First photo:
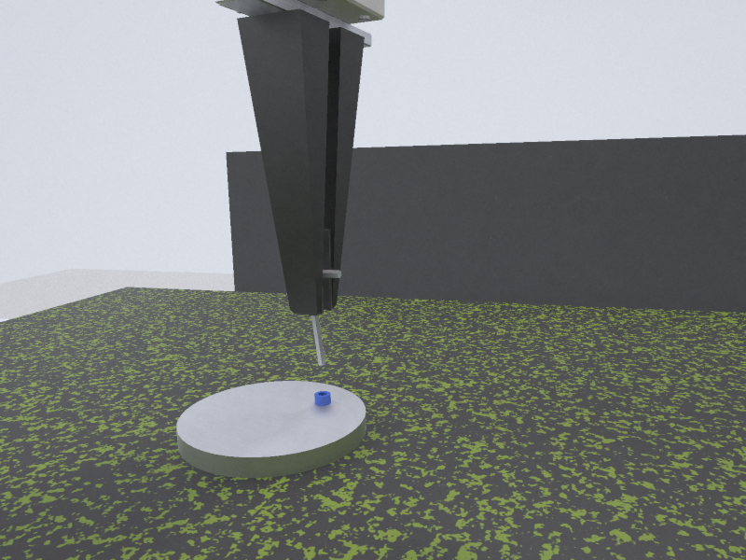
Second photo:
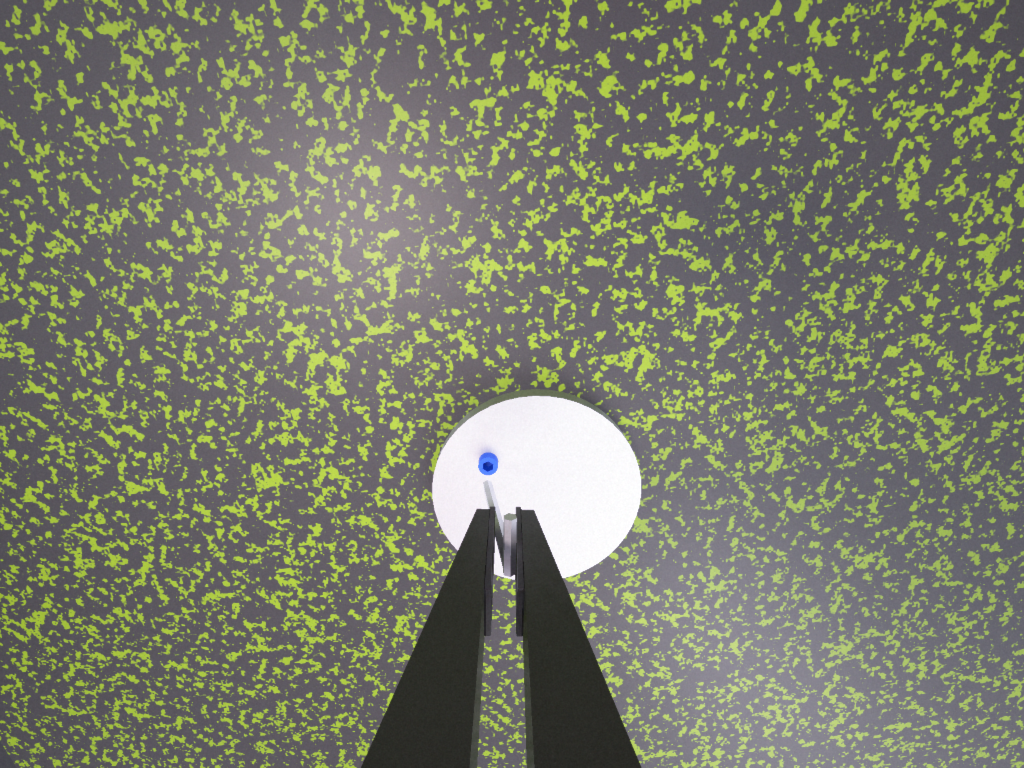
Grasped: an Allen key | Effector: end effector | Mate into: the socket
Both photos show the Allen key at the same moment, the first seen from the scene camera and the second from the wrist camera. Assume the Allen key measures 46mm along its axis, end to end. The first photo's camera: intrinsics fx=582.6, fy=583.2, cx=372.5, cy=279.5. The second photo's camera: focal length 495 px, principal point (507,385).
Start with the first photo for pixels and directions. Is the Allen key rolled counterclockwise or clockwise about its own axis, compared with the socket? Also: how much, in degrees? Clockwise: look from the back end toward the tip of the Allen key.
5° counterclockwise

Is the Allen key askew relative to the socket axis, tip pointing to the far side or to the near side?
Far side

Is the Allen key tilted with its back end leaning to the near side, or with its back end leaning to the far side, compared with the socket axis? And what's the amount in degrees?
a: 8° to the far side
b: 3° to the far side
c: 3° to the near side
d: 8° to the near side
d

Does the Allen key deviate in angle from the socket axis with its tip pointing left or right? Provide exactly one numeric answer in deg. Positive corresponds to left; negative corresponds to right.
-6

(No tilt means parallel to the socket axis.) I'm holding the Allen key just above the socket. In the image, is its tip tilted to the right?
Yes

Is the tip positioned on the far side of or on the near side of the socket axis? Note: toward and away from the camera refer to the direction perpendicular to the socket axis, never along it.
Near side

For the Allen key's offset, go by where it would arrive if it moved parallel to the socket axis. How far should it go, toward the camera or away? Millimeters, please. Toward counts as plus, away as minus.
-0.6 mm
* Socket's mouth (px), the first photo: (322,393)
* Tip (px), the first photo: (322,364)
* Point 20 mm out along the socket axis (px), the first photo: (321,352)
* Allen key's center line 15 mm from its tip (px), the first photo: (317,334)
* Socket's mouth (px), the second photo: (488,466)
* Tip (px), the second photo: (487,484)
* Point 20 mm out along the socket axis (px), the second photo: (485,493)
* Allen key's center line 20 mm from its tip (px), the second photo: (495,516)
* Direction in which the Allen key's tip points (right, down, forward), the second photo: [-0.17, -0.31, 0.93]
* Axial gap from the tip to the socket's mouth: 14.7 mm
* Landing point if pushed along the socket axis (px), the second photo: (488,465)
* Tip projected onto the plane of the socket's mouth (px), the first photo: (323,394)

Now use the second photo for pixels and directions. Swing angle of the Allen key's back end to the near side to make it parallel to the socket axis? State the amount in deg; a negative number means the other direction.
0
